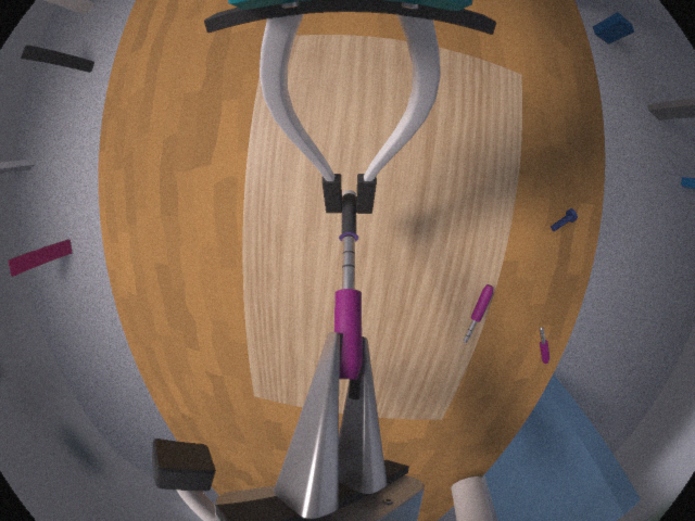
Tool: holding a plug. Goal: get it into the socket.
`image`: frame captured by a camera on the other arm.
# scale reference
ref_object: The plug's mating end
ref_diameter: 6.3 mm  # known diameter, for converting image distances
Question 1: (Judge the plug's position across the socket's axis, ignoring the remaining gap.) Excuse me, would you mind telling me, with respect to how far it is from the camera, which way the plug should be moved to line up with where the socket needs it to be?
Farther from the camera
